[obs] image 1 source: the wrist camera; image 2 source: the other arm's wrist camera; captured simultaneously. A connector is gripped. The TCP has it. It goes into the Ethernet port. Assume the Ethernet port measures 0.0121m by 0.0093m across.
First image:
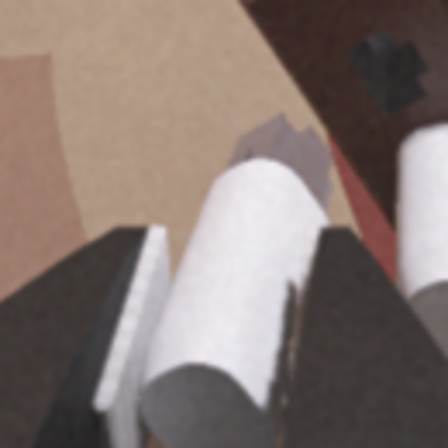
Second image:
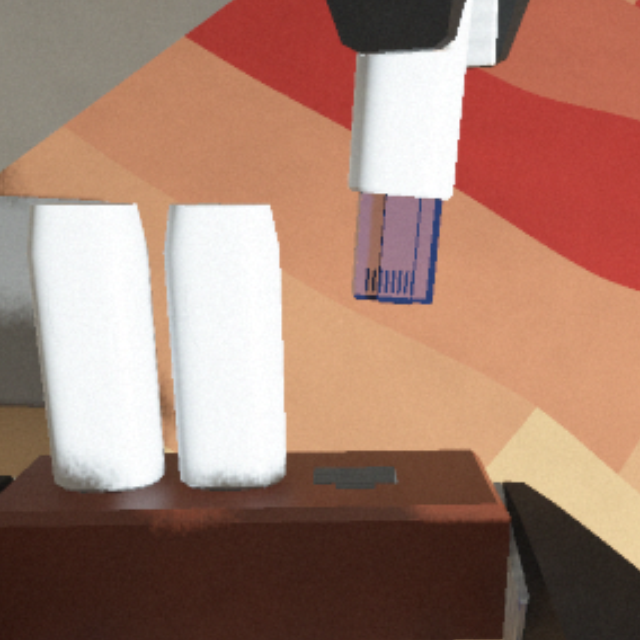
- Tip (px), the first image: (286, 159)
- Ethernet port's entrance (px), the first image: (386, 73)
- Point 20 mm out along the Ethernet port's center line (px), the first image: (383, 141)
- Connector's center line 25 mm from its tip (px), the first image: (256, 260)
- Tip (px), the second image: (390, 299)
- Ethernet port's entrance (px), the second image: (354, 475)
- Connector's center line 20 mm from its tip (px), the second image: (402, 159)
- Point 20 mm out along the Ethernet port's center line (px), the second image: (354, 339)
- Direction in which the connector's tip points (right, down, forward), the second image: [-0.08, 0.95, 0.29]
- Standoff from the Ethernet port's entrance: 24.1 mm
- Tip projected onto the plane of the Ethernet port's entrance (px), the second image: (389, 451)
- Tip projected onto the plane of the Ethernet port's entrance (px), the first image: (300, 75)
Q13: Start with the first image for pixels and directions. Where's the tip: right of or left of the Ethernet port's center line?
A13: Left
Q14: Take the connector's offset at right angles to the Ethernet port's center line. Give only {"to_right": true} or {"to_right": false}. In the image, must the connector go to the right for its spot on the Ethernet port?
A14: {"to_right": true}
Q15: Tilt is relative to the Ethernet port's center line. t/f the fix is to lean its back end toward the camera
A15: false
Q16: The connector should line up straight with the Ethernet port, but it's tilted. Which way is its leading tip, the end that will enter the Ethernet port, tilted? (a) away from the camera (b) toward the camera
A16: a
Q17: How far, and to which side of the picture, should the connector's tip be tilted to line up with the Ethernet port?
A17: 3.2° to the left
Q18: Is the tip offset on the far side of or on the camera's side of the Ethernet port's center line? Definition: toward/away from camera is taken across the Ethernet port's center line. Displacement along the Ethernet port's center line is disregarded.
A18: Far side
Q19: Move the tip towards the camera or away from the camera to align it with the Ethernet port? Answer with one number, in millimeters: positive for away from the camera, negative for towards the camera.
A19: -1.6
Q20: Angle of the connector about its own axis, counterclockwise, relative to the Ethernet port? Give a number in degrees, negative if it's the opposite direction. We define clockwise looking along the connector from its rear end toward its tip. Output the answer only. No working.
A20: 2.3
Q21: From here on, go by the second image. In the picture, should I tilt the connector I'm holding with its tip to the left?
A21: No
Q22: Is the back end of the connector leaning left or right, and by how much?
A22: Right, 4.3°
